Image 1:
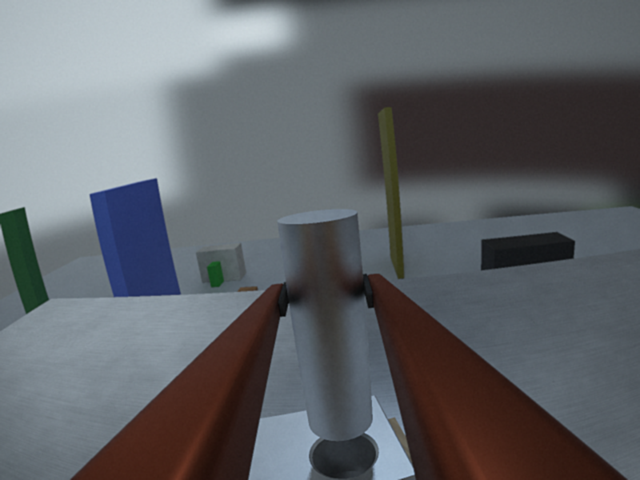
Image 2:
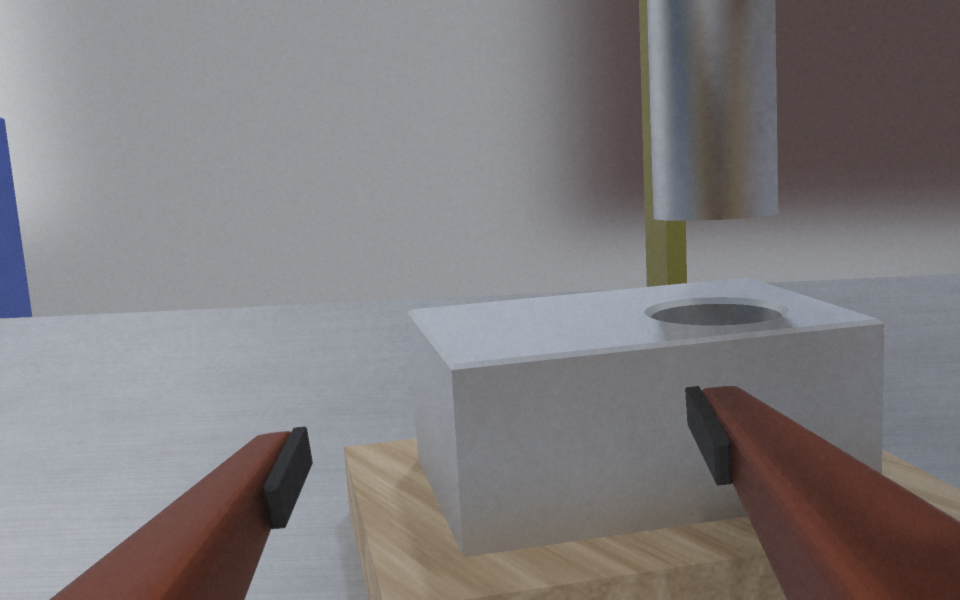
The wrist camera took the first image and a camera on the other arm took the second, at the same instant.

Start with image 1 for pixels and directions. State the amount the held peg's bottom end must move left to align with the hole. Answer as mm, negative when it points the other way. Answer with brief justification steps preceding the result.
Leading end at (340, 419), hole at (343, 452)
Gap along the axis ≈ 21.4 mm
Pushed straight in, it lands at (344, 452)
Its miss has a component of 0.9 px right
Scale that way ≈ 2.22 px/mm
Offset = 0.9 / 2.22 = 0.4 mm
=> 0.4

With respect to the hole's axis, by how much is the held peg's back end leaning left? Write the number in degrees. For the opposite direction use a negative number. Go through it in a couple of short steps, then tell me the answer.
Leading end at (340, 419)
50 mm back along its center line: (328, 313)
If it were straight, that would be at (328, 316)
The difference has a component of 0.6 px right
At about 2.8 px/mm, that's 0.6 / 2.8 = 0.2 mm
Its back end leans asin(0.2 / 50) = 0° that way
=> 0

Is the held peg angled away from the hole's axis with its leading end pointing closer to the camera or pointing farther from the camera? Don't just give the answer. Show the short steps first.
If it were straight, the held peg would be seen about 47° from end-on
It's seen about 49° from end-on
Its back end leans 49 - 47 = 2° farther from the camera, so its leading end points closer to the camera
=> Closer

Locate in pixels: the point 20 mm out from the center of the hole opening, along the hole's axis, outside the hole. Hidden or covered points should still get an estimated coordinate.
(340, 422)

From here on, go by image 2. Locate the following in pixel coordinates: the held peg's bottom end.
(715, 215)

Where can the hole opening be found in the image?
(715, 310)

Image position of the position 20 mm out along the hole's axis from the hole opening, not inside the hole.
(714, 222)

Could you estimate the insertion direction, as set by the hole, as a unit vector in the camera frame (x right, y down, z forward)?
[0.06, 0.98, 0.18]

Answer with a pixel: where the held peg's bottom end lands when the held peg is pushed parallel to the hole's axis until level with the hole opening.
(716, 309)

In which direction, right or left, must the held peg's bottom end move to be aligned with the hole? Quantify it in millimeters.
Left, 0.3 mm

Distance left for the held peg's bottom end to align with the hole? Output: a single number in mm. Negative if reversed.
0.3
